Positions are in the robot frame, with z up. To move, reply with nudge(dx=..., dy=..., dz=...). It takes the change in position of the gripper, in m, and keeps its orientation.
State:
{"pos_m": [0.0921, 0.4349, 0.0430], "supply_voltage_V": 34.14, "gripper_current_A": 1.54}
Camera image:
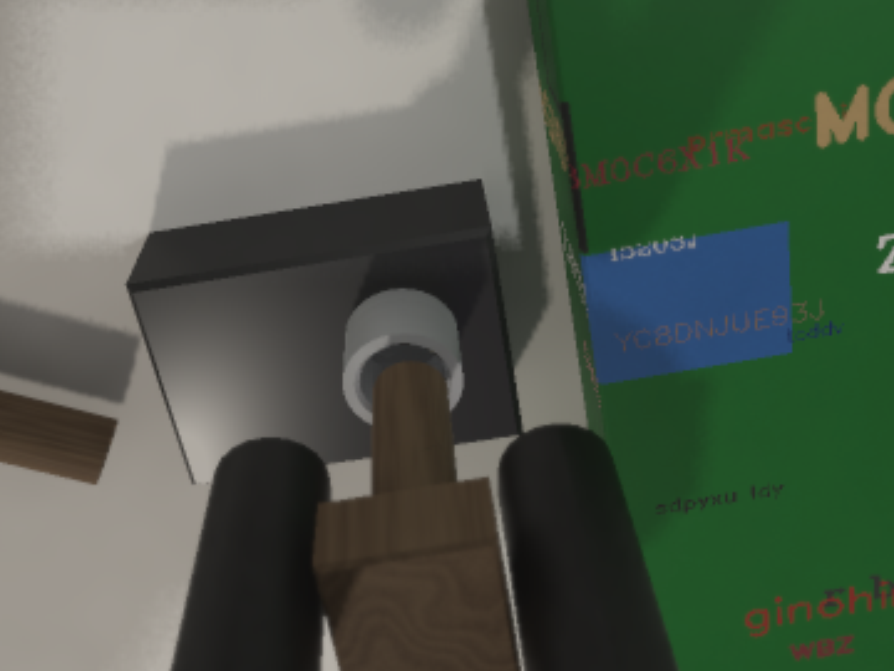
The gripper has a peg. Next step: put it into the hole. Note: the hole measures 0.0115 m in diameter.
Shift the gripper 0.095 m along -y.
nudge(dx=0.0000, dy=-0.0950, dz=0.0000)
